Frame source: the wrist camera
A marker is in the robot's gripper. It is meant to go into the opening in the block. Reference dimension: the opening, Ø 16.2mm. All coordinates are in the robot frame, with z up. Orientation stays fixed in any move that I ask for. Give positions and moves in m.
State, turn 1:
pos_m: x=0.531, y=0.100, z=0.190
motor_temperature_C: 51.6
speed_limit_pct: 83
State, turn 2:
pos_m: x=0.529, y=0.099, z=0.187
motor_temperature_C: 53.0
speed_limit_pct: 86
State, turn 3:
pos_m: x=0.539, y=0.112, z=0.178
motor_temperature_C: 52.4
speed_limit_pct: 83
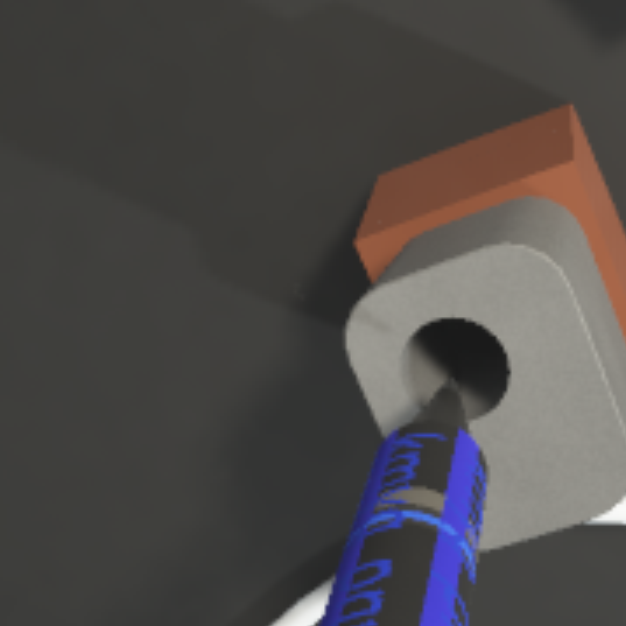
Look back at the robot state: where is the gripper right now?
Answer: x=0.539, y=0.112, z=0.178
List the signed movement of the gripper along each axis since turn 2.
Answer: x=0.010, y=0.013, z=-0.009
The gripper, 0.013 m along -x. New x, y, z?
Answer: x=0.526, y=0.112, z=0.178
